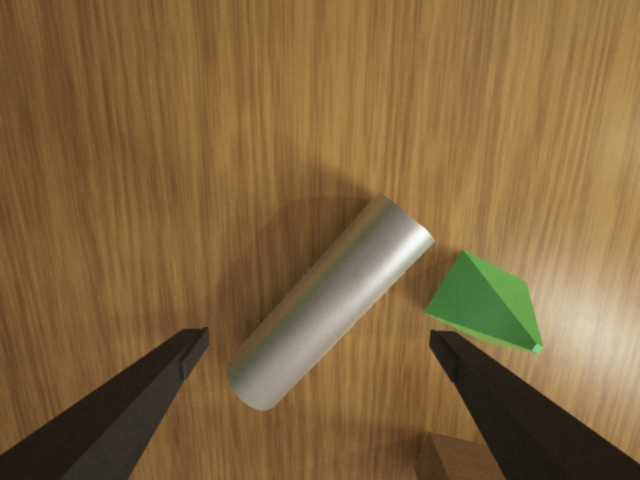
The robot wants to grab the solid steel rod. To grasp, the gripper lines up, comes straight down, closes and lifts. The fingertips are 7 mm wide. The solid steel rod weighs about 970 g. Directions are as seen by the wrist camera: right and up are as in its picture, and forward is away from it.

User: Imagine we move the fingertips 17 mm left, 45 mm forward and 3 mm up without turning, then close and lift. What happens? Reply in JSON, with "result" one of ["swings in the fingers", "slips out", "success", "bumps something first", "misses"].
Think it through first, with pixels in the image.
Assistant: Open fingertips: [209, 302] and [365, 303]
Their height above the table: 20 mm
Way in: a finger hits the solid steel rod at [369, 305].
Answer: {"result": "bumps something first"}

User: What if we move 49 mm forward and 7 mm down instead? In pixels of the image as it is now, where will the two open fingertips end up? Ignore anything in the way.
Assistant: [243, 318] and [395, 320]

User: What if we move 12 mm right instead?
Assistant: [241, 335] and [461, 337]
